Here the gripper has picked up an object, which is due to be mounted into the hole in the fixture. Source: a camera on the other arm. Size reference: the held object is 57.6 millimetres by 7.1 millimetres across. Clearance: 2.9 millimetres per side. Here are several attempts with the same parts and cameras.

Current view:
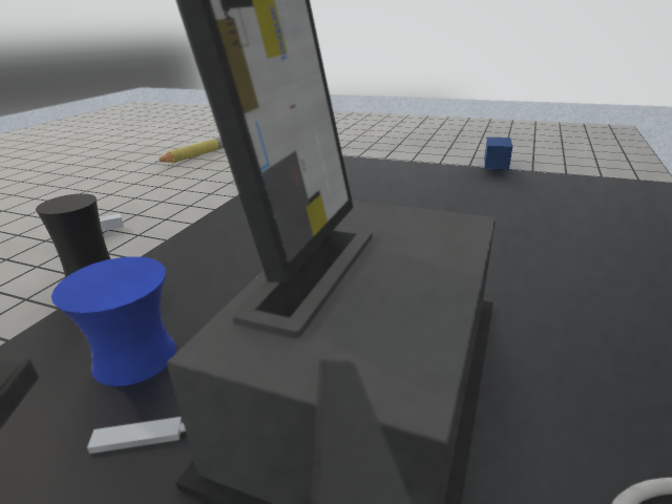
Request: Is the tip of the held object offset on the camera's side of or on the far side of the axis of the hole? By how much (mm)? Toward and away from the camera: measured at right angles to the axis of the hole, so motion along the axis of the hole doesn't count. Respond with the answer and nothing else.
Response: Camera's side, 3 mm

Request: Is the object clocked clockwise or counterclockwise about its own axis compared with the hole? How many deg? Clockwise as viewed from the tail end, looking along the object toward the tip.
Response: Clockwise, 1°

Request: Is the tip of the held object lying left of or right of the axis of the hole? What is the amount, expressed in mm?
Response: Right, 2 mm

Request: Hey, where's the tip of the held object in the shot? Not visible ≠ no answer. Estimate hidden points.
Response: (316, 240)

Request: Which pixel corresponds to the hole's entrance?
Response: (312, 266)

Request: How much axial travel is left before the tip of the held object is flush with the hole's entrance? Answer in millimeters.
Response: 12 mm

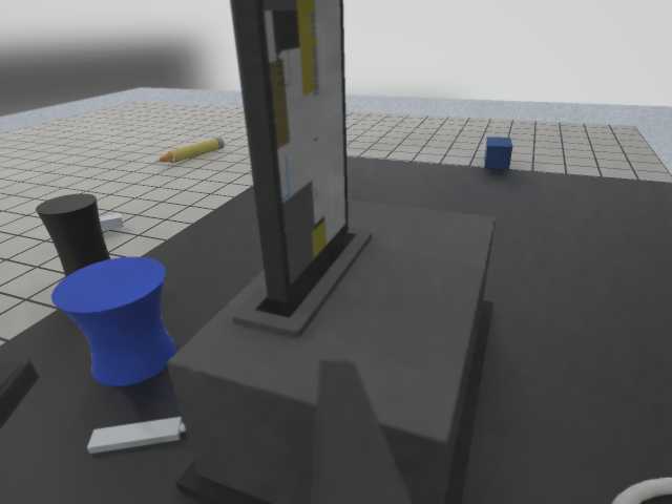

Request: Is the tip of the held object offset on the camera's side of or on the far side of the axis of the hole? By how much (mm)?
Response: Far side, 3 mm

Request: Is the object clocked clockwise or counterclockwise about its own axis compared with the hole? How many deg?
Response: 0°

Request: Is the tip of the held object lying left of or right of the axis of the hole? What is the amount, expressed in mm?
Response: 0 mm

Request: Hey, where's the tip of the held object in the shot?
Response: (313, 260)

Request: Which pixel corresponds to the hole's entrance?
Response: (312, 266)

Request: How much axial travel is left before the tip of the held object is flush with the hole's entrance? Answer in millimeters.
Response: 1 mm

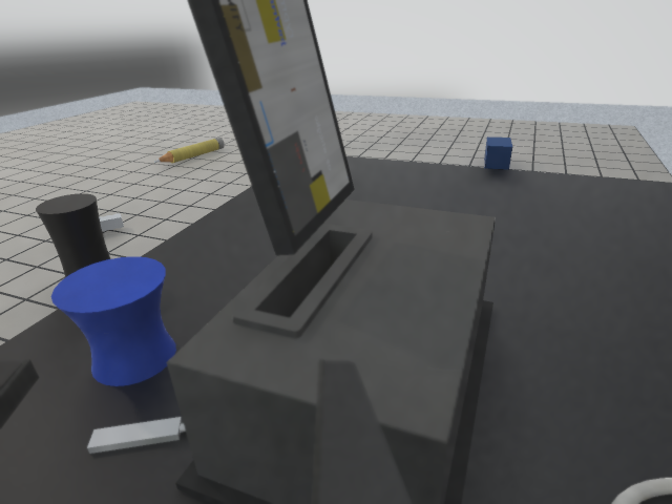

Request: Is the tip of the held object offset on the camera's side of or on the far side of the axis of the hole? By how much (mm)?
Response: Far side, 8 mm

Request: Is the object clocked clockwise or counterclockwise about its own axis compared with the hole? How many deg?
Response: 0°

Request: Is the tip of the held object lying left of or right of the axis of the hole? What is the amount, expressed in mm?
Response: Right, 4 mm

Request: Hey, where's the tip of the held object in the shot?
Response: (320, 218)

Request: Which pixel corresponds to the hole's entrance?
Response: (312, 266)

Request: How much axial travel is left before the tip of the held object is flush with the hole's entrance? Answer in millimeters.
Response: 16 mm

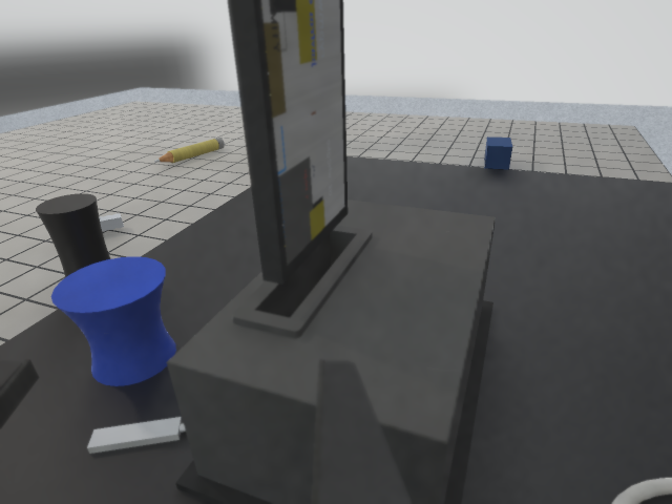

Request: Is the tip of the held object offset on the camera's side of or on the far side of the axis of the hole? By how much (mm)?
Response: 0 mm

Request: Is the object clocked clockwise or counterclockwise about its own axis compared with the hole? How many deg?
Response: 0°

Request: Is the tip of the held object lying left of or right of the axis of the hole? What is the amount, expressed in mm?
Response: 0 mm

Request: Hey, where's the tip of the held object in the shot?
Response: (311, 243)

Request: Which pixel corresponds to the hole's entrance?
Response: (312, 266)

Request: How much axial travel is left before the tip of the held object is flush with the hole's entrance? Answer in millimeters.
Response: 10 mm

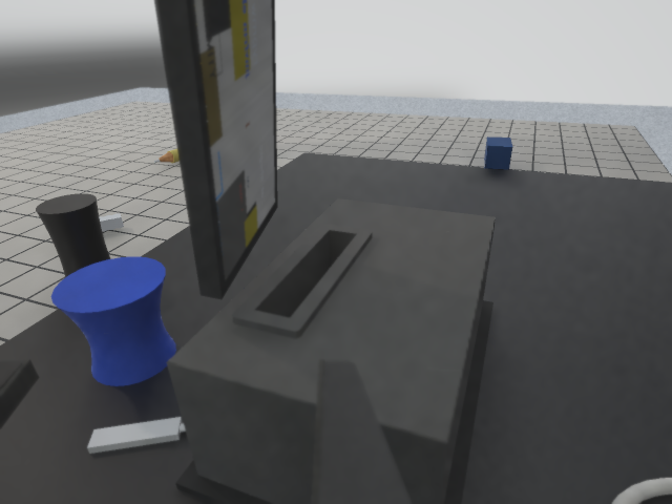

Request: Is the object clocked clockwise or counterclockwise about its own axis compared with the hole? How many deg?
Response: Counterclockwise, 10°

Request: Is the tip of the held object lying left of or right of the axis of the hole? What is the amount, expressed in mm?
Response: Left, 24 mm

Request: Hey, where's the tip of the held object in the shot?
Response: (244, 246)

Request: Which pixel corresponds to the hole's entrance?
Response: (312, 266)

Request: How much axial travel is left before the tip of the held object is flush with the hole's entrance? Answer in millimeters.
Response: 10 mm

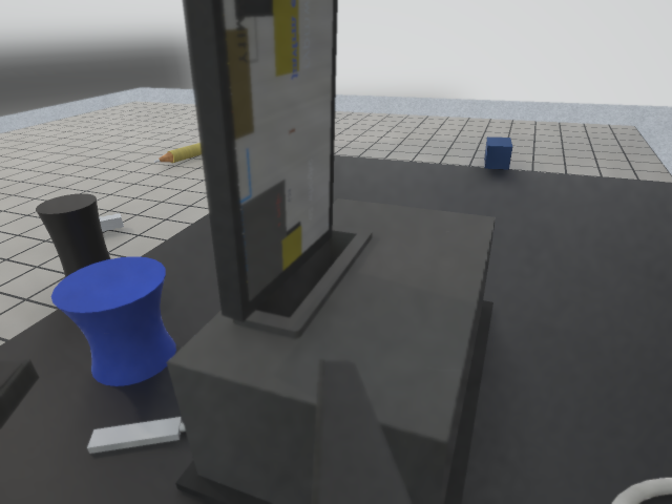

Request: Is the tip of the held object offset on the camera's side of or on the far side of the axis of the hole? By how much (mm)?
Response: Camera's side, 18 mm

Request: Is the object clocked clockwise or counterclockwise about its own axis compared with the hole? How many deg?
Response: Clockwise, 3°

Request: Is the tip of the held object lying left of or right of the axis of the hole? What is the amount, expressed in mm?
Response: Left, 10 mm

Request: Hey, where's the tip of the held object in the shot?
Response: (285, 271)

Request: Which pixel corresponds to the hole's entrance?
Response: (312, 266)

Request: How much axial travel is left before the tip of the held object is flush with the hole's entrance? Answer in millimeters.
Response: 9 mm

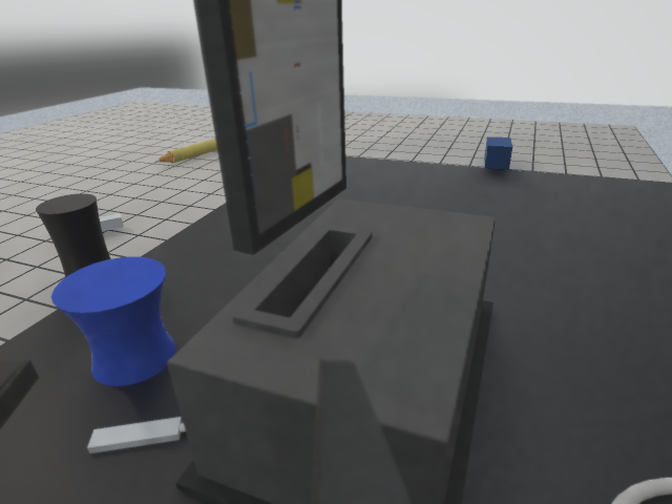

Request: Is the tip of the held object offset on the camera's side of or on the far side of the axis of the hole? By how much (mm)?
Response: Camera's side, 9 mm

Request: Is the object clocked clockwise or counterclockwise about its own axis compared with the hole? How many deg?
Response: Clockwise, 6°

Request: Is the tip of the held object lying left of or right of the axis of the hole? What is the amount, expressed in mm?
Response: Left, 4 mm

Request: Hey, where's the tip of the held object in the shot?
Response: (298, 215)

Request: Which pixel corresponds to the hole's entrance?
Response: (312, 266)

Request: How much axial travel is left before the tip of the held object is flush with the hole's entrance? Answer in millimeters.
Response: 25 mm

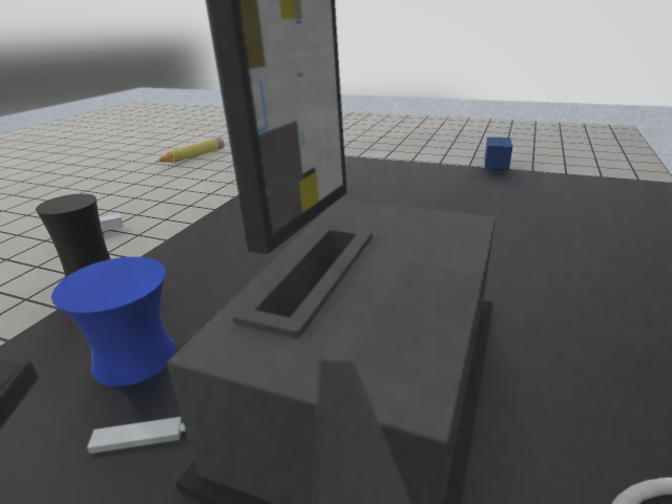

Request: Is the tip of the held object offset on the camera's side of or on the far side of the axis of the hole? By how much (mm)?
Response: Camera's side, 3 mm

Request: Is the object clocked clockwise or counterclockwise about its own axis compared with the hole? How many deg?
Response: Clockwise, 3°

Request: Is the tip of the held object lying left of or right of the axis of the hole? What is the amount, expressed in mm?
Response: Left, 2 mm

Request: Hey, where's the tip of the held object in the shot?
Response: (304, 218)

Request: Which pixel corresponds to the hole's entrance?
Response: (312, 266)

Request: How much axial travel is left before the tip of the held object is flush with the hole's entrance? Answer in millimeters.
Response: 21 mm
